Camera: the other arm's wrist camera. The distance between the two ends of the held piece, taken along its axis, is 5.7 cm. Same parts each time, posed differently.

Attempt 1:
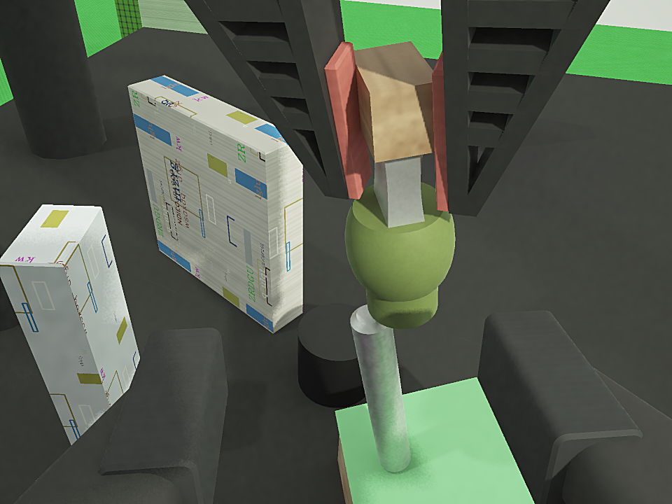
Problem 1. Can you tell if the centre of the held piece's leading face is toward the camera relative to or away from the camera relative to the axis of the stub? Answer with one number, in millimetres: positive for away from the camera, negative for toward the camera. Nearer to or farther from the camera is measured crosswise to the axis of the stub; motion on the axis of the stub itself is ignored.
-1.3
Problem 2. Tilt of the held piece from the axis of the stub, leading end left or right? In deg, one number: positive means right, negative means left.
-3
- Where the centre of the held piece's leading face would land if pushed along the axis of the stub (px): x=403, y=313
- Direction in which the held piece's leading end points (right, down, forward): [0.11, 0.76, 0.64]

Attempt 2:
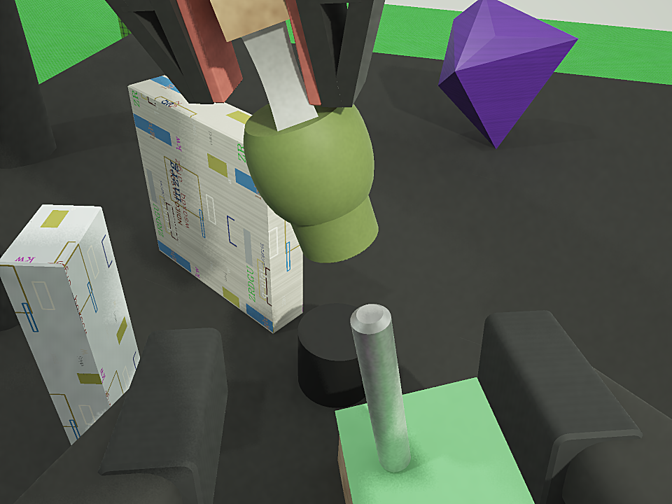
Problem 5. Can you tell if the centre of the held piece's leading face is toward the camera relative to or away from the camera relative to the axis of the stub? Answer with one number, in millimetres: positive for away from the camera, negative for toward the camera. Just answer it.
-4.1
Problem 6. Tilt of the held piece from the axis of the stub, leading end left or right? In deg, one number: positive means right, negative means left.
7
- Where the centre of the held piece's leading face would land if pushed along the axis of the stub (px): x=357, y=328
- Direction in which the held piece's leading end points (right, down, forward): [0.29, 0.78, 0.56]

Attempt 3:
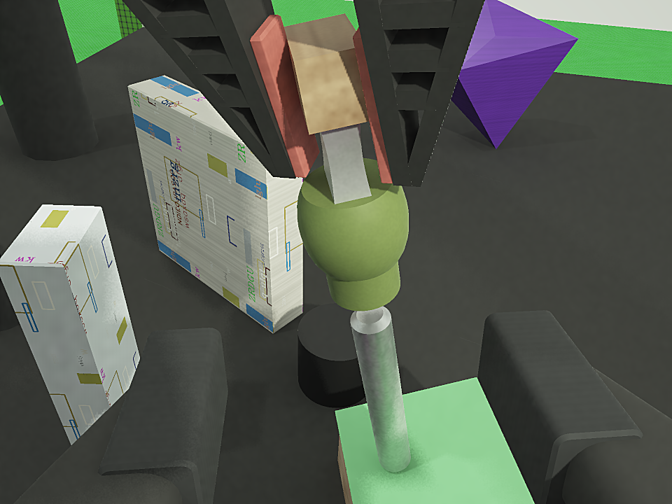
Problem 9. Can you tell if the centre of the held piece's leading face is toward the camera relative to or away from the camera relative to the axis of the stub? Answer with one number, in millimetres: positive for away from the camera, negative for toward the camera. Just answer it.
0.0
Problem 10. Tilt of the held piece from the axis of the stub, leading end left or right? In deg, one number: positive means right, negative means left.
0
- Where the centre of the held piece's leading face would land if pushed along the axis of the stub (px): x=369, y=313
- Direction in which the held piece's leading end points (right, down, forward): [0.16, 0.77, 0.62]

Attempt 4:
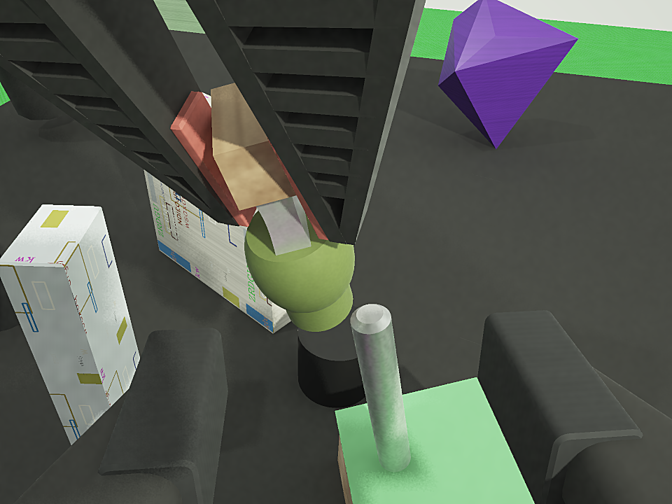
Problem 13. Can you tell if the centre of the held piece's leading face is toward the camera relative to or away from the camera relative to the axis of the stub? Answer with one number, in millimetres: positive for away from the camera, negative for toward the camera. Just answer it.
4.0
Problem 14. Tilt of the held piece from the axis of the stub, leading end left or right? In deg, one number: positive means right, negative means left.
4
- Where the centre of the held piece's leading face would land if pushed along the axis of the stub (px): x=322, y=311
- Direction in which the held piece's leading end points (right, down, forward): [0.19, 0.62, 0.76]

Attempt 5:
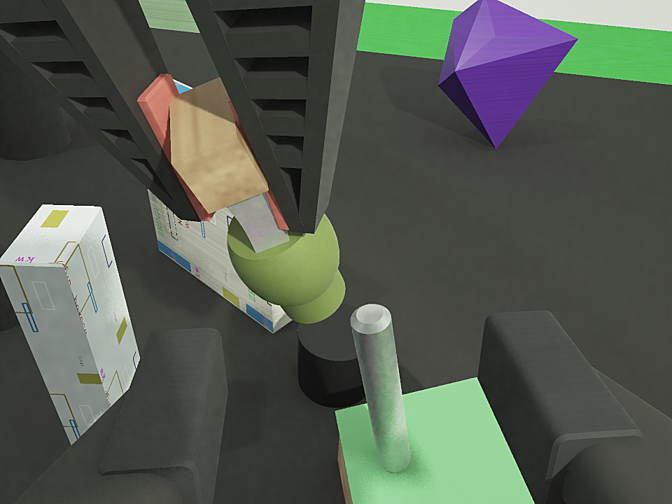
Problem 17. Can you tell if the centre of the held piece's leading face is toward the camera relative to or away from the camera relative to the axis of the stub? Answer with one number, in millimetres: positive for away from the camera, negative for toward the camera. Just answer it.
6.5
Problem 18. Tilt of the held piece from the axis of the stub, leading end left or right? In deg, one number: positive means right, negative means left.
10
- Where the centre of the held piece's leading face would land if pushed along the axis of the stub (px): x=316, y=305
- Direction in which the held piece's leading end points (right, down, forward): [0.30, 0.58, 0.76]
